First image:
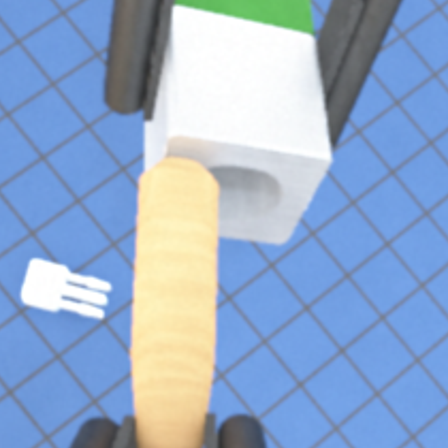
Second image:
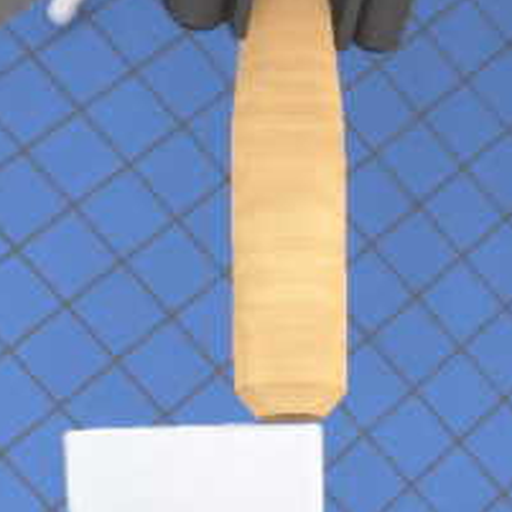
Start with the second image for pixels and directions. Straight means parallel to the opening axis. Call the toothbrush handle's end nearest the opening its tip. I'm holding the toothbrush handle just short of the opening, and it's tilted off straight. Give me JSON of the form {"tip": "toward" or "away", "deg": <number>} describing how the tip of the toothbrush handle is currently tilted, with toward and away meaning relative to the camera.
{"tip": "toward", "deg": 9.7}

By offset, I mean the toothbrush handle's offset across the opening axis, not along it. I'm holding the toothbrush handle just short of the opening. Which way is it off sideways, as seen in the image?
Right.

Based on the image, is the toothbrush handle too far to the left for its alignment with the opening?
No

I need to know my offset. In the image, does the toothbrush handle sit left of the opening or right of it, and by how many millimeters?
Right of it, 14.1 mm

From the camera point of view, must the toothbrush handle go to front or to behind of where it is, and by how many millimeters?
To behind, 7.0 mm

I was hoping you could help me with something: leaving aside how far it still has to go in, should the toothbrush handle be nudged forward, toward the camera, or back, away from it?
back

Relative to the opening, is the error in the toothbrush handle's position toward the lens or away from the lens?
Toward the lens
